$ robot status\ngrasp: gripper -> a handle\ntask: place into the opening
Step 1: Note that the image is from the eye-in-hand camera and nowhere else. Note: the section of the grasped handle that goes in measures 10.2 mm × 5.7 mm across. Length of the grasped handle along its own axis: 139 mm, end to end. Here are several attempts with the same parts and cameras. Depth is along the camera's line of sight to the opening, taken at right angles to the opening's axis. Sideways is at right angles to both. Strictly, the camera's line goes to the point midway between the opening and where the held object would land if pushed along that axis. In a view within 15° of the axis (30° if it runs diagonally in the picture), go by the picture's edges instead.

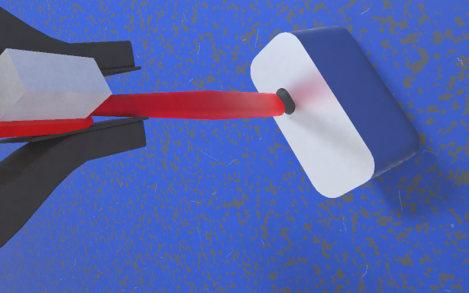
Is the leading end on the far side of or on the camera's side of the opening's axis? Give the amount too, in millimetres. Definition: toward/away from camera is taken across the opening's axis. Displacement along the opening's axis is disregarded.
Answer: Far side, 1.8 mm
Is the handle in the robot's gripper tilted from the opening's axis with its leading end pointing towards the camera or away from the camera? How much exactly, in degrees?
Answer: Away, 19°
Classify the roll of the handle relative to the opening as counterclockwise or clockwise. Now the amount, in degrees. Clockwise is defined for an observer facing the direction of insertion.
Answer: Counterclockwise, 2°
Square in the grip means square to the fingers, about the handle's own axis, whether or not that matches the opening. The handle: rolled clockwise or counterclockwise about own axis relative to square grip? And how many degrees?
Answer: Counterclockwise, 29°
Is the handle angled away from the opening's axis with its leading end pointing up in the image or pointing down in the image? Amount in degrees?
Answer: Down, 6°
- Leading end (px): [279, 104]
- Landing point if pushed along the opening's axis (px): [282, 103]

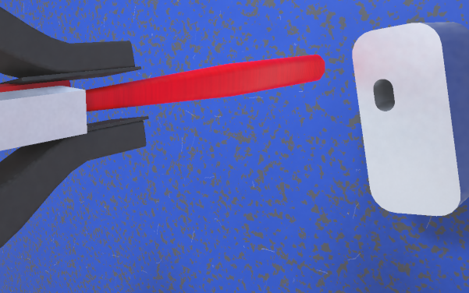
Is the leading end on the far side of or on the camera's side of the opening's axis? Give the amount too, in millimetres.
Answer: Far side, 21.5 mm
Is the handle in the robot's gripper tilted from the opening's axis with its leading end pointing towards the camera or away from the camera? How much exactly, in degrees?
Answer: Away, 1°
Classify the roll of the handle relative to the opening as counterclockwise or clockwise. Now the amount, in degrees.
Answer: Clockwise, 12°
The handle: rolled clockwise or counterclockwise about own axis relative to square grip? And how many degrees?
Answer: Clockwise, 12°
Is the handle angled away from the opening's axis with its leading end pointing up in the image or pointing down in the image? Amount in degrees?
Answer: 0°
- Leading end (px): [321, 66]
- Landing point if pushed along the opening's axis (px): [323, 66]

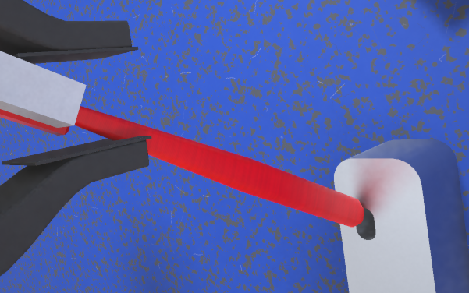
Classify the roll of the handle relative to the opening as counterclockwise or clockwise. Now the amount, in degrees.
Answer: 0°
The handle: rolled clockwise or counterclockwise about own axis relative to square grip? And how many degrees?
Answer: Counterclockwise, 2°
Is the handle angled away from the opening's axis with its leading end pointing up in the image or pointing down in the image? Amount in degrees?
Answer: Down, 27°
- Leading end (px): [359, 214]
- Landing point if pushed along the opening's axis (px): [361, 213]

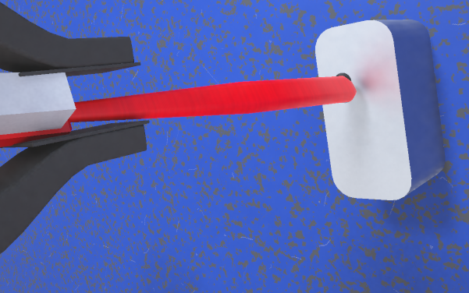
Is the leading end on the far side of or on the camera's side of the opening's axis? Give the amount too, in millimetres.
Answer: Camera's side, 5.4 mm
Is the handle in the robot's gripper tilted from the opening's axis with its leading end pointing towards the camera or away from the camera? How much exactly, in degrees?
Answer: Towards, 5°
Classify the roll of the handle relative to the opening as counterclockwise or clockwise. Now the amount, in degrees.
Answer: Counterclockwise, 25°
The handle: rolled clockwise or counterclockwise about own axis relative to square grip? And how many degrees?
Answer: Counterclockwise, 25°
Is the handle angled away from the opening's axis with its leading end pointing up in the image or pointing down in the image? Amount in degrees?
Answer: Down, 4°
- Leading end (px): [350, 88]
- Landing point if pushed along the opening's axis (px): [356, 87]

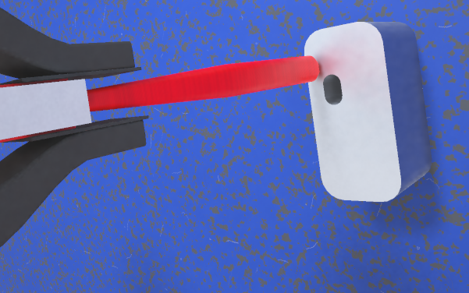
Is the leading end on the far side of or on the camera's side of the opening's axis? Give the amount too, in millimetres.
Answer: Far side, 5.6 mm
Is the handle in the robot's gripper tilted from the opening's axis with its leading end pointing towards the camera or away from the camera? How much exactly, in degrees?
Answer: 0°
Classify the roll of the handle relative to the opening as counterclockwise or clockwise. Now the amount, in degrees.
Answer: 0°
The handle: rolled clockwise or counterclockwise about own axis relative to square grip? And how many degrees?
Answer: 0°
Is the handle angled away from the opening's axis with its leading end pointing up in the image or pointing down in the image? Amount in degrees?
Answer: 0°
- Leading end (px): [315, 67]
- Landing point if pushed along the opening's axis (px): [315, 67]

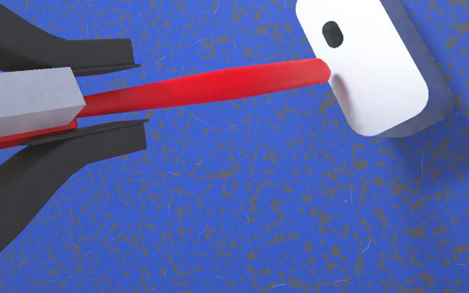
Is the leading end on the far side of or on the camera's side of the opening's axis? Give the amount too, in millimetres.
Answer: Camera's side, 5.8 mm
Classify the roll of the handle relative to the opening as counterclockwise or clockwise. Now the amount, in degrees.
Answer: Counterclockwise, 1°
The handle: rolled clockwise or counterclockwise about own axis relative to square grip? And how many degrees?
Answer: Counterclockwise, 25°
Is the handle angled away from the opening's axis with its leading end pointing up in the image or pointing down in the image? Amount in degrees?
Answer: Up, 12°
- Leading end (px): [325, 69]
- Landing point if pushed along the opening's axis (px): [332, 71]

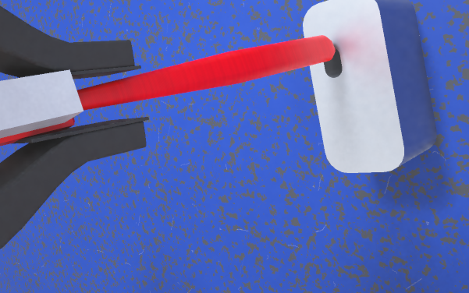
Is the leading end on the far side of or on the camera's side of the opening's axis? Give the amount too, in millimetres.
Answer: Camera's side, 1.0 mm
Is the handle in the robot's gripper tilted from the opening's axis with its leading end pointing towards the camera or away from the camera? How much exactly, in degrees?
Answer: Towards, 3°
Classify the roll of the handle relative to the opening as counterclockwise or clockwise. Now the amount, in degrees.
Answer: Counterclockwise, 10°
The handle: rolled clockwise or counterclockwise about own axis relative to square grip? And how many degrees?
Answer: Counterclockwise, 13°
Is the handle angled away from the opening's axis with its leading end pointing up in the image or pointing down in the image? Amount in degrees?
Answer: Up, 4°
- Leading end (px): [329, 47]
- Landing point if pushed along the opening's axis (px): [333, 46]

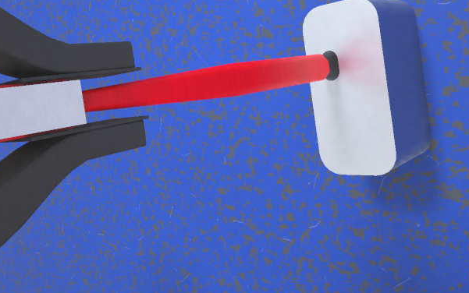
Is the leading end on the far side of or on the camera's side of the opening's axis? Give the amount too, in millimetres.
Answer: 0.0 mm
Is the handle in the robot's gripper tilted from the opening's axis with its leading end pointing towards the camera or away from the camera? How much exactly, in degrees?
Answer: 0°
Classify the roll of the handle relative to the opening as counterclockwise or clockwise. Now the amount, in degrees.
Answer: 0°
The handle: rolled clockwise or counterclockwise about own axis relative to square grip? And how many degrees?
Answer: 0°
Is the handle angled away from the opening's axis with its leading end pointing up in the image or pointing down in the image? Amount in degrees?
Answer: 0°
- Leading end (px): [325, 66]
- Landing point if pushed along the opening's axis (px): [330, 65]
